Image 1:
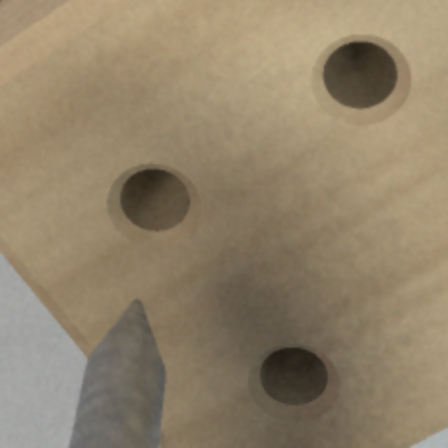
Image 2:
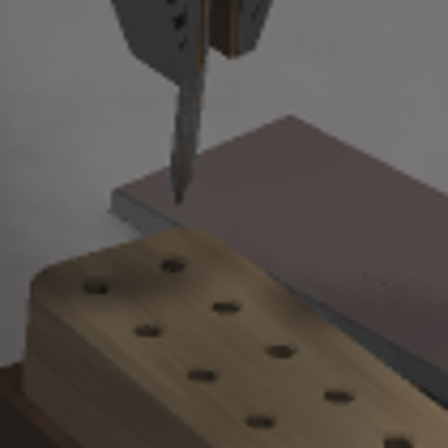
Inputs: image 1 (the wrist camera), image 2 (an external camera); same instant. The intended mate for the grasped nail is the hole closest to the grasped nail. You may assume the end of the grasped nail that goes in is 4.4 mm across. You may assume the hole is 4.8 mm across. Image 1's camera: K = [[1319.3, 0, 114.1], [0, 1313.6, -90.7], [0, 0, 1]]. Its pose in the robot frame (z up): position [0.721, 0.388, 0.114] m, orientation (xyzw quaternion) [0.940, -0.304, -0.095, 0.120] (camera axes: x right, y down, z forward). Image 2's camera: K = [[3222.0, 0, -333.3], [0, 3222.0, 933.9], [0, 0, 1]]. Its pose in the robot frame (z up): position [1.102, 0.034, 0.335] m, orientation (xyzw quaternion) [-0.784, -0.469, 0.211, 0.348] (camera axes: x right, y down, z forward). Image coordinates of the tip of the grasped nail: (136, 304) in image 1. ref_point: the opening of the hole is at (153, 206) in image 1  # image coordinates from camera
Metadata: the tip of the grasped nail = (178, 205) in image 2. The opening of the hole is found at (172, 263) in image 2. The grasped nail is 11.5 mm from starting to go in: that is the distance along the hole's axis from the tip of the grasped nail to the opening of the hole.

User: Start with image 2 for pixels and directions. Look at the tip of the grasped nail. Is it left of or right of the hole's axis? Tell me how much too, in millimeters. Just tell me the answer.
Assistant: 0 mm
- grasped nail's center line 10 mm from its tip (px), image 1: (119, 414)
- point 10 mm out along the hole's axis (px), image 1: (140, 288)
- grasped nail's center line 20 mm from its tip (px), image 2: (189, 103)
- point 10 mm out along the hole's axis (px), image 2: (177, 213)
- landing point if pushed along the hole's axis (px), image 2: (171, 262)
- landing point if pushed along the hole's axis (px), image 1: (152, 207)
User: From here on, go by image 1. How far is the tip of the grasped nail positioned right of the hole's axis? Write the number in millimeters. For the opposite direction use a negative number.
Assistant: 0
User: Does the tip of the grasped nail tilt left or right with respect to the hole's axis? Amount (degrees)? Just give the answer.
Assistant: 0°
